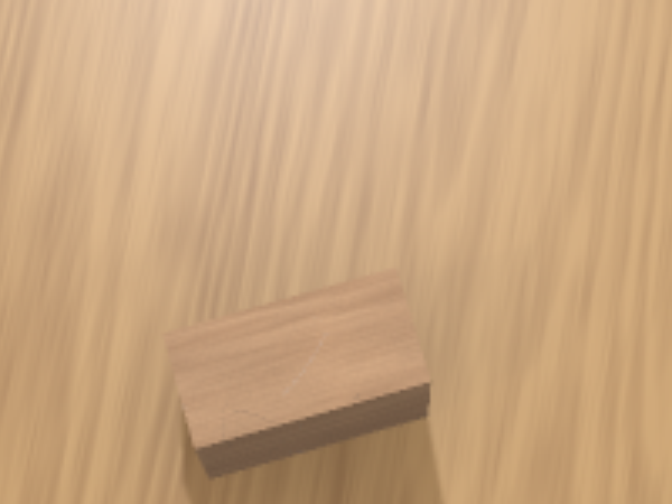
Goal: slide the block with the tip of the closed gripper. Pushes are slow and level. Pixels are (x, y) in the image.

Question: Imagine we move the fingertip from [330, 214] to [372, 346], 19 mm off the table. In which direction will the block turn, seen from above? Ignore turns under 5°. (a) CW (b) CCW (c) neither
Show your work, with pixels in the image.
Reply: In the image, it goes mostly down.
The center of mass is at [300, 376].
The push's line passes right of the center of mass.
Pushing down, right of the center of mass, turns it clockwise.
Answer: a
